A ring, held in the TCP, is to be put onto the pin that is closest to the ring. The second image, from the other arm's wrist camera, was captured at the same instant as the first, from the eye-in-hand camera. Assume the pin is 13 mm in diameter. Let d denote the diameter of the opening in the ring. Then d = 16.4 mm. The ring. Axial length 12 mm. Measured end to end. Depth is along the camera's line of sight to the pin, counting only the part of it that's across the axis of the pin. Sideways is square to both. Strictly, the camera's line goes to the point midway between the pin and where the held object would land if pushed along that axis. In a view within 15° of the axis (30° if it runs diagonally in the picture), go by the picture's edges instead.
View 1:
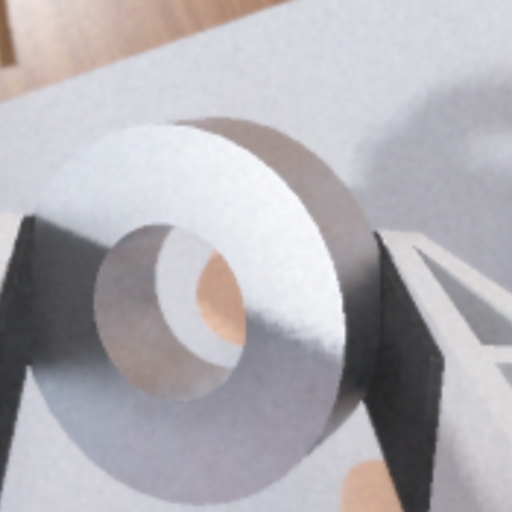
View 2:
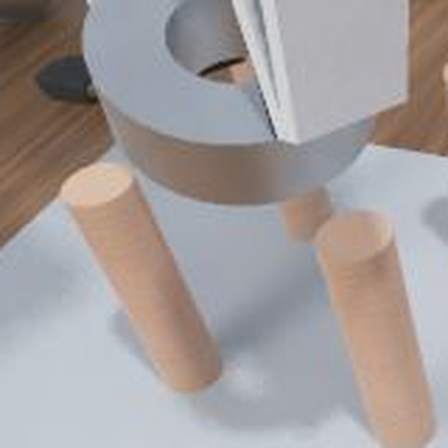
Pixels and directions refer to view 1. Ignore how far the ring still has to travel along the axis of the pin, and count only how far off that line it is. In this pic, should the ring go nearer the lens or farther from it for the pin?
Farther

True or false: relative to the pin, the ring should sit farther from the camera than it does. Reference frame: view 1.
True

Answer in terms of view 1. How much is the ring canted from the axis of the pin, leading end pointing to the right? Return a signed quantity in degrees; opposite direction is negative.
19

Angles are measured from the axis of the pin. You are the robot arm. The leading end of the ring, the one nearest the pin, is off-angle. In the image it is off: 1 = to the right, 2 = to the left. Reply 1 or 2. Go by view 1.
1
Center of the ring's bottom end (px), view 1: [224, 286]
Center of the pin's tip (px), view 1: [245, 296]
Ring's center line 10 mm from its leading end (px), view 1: [178, 306]
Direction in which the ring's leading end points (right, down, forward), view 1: [0.49, 0.04, 0.87]
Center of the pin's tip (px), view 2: [353, 235]
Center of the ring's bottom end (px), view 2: [246, 102]
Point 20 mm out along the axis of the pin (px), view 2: [325, 133]
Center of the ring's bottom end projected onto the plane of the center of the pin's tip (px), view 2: [302, 266]
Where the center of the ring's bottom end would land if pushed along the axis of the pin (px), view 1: [254, 221]

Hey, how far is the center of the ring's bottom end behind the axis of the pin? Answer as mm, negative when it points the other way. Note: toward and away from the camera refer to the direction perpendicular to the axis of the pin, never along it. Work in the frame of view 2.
-4.1

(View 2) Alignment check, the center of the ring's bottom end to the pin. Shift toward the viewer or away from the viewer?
Away
